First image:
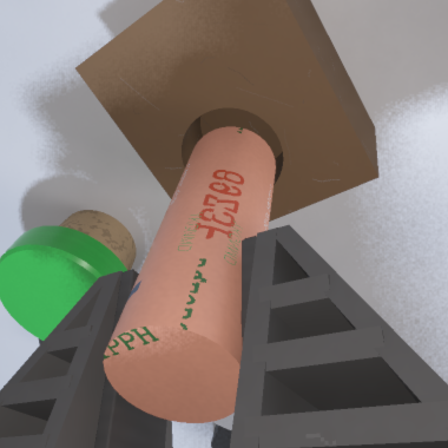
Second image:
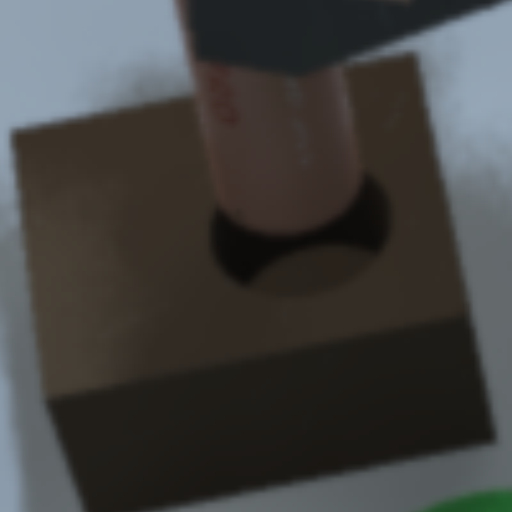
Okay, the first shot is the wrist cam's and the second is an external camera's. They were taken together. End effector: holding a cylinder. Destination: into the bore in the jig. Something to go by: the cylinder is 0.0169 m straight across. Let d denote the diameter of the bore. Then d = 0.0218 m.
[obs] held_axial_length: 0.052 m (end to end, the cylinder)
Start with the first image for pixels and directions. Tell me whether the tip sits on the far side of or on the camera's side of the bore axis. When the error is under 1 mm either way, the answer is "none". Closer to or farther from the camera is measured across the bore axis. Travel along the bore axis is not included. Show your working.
The first image: tip at (232, 166), bore at (231, 157)
The second image: tip at (288, 180), bore at (300, 226)
Let g be the gap along the axis, d the offset away from the first image's camera, and s the offset to the right in the first image
s ≈ 1.0 mm
In the first image it looks 1.5 mm out along the axis: 0.48 g + 0.88 d - 0.01 s = 1.5
In the second image it looks 5.4 mm out along the axis: 0.66 g - 0.62 d + 0.41 s = 5.4
Solving: g = 6.1 mm, d = -1.6 mm
So: Camera's side
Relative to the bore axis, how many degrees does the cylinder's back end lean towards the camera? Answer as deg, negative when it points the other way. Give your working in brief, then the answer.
Tip at (232, 166)
50 mm back along its center line: (177, 365)
If it were straight, that would be at (150, 360)
The difference has a component of 5.8 px towards the camera
At about 5.2 px/mm, that's 5.8 / 5.2 = 1.1 mm
Its back end leans asin(1.1 / 50) = 1° that way, so its tip points away from the camera
So: +1
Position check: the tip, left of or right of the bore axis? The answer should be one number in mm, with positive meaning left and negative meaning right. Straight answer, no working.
-1.0
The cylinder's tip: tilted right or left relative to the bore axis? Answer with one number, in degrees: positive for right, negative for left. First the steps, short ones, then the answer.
Tip at (232, 166)
50 mm back along its center line: (177, 365)
If it were straight, that would be at (150, 360)
The difference has a component of 26.3 px right
At about 8.45 px/mm, that's 26.3 / 8.45 = 3.1 mm
Its back end leans asin(3.1 / 50) = 4° that way, so its tip points left
So: -4
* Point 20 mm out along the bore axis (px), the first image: (208, 207)
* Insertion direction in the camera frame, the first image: [0.26, -0.57, 0.78]
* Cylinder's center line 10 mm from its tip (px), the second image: (276, 119)
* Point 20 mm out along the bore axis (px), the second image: (271, 112)
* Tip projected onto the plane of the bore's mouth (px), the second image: (297, 214)
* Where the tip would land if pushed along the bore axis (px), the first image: (238, 153)
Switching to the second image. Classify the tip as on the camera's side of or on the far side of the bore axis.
Far side
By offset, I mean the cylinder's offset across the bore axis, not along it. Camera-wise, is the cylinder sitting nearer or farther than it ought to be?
farther
